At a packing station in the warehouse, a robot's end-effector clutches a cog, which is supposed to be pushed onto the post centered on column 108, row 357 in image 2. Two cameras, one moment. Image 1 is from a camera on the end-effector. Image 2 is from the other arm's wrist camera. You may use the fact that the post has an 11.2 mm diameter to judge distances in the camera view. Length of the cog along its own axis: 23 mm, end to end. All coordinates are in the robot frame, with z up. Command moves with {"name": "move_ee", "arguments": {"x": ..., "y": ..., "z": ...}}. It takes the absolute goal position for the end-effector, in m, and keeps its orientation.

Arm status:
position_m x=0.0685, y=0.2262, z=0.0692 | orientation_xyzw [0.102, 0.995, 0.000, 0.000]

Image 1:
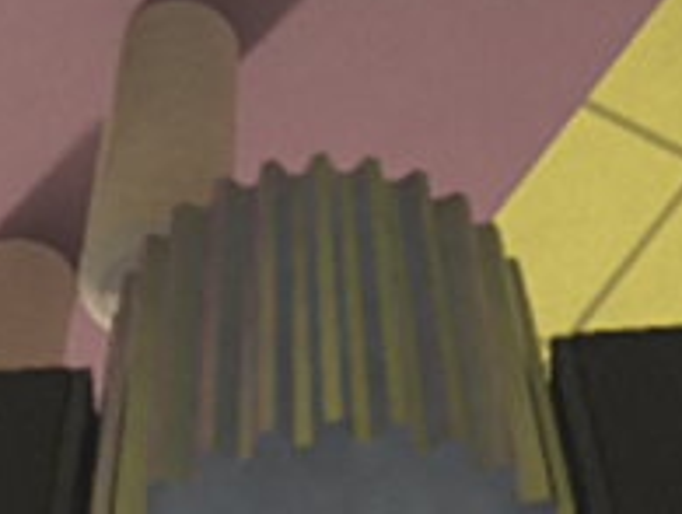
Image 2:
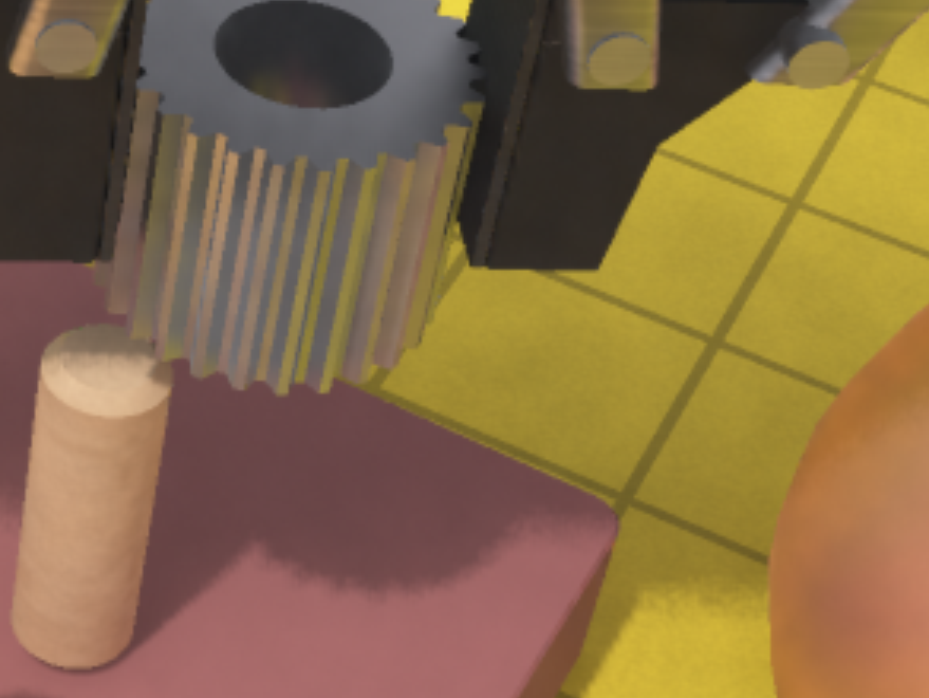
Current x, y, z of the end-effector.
x=0.0685, y=0.2262, z=0.0692
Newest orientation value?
[0.102, 0.995, 0.000, 0.000]
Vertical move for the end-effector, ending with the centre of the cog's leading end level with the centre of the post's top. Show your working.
Now at x=0.0685, y=0.2262, z=0.0692
Move by x=0.0000, y=0.0000, z=-0.0076
x: 0.0685 + 0.0000 = 0.0685
y: 0.2262 + 0.0000 = 0.2262
z: 0.0692 - 0.0076 = 0.0616
=> {"name": "move_ee", "arguments": {"x": 0.0685, "y": 0.2262, "z": 0.0616}}
